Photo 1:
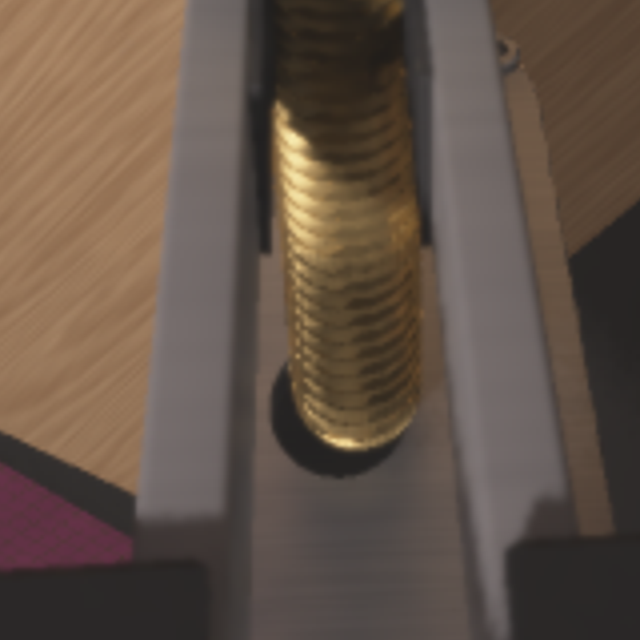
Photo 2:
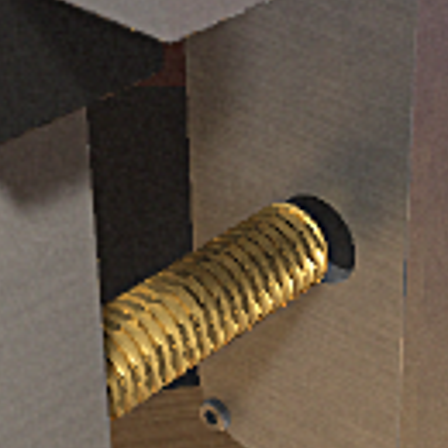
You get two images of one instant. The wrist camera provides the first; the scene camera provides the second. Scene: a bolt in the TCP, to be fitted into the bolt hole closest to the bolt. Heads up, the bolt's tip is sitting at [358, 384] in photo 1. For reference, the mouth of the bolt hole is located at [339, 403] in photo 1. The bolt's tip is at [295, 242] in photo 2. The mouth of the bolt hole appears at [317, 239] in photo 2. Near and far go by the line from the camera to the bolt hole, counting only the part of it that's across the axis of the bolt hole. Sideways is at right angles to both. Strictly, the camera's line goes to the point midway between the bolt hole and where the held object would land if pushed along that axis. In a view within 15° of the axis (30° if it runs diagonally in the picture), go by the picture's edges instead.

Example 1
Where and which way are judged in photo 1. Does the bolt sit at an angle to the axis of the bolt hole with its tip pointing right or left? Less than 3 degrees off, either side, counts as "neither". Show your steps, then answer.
Tip at [358, 384]
50 mm back along its center line: [341, 66]
If it were straight, that would be at [348, 66]
The difference has a component of 6.6 px left
At about 9.5 px/mm, that's 6.6 / 9.5 = 0.7 mm
Its back end leans asin(0.7 / 50) = 1° that way, so its tip points right
=> neither
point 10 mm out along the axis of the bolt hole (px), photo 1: [337, 346]
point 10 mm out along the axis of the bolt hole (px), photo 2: [278, 264]
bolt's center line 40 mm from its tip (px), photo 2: [123, 353]
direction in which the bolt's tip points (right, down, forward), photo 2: [0.57, -0.40, 0.72]
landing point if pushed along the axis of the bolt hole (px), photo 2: [307, 234]
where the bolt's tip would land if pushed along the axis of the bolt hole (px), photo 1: [358, 402]

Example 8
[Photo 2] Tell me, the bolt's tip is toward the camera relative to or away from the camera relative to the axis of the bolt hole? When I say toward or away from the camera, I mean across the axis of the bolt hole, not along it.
away

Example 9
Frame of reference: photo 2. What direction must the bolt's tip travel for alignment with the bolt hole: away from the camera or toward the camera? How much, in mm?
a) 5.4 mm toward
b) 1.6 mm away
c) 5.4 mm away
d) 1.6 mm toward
d
